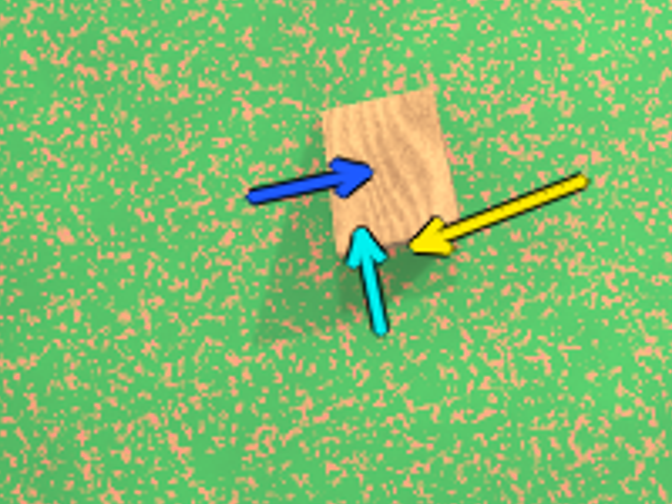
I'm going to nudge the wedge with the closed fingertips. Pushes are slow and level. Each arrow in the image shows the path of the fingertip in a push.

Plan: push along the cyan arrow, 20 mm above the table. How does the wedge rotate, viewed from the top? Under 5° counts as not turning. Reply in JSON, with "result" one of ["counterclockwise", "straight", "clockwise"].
{"result": "clockwise"}
